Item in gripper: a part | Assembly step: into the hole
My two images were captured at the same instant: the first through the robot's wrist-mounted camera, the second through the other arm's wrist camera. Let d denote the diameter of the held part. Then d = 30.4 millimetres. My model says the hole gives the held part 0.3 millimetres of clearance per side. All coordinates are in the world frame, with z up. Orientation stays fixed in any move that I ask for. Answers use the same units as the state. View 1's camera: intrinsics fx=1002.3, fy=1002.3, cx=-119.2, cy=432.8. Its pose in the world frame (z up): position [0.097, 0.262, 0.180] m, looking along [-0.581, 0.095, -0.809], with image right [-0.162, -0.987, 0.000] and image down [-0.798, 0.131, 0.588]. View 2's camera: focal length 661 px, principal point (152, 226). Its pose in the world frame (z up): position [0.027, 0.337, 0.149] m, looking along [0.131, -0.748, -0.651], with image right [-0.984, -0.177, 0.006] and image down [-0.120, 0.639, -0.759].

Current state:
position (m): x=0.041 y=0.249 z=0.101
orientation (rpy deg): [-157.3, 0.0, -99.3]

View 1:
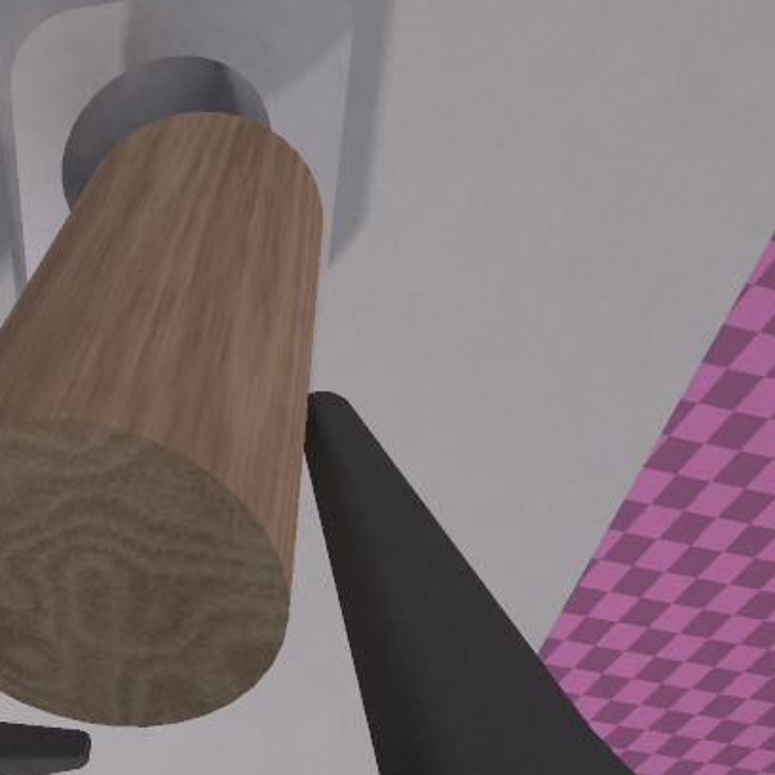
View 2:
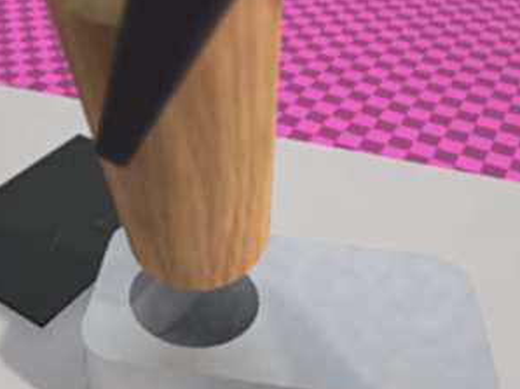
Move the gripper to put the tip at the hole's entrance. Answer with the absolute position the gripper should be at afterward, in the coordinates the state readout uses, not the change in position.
x=0.041 y=0.248 z=0.078
